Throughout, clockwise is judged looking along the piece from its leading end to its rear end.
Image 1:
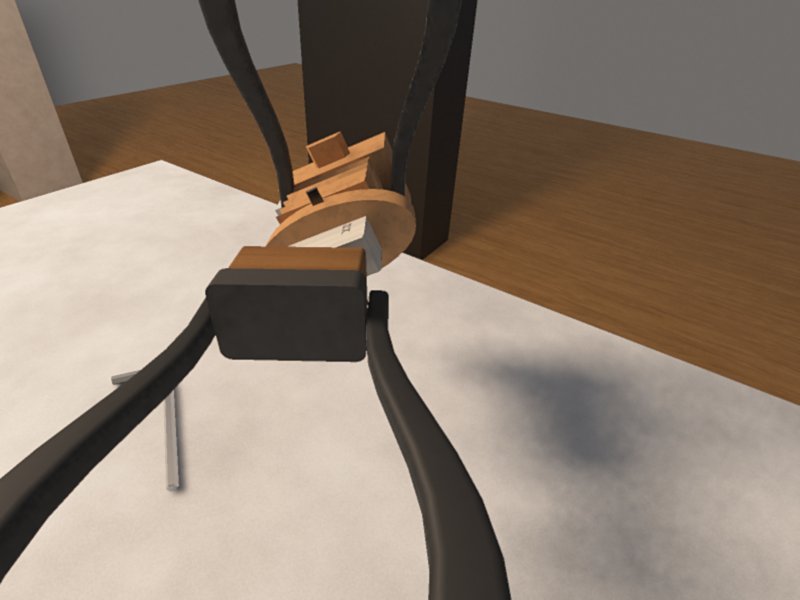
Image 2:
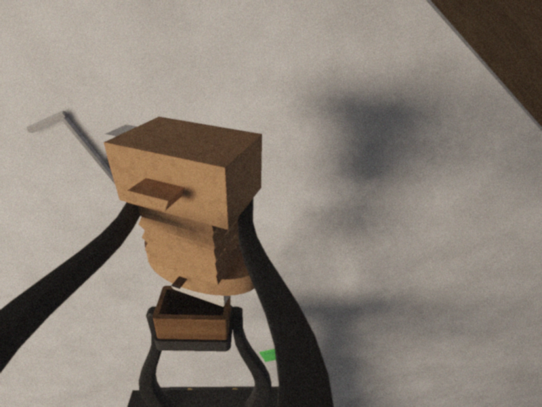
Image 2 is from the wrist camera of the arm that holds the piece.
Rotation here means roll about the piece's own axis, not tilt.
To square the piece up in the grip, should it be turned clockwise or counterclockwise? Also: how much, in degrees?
22 degrees clockwise
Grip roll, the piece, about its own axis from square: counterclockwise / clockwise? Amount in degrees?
22 degrees counterclockwise
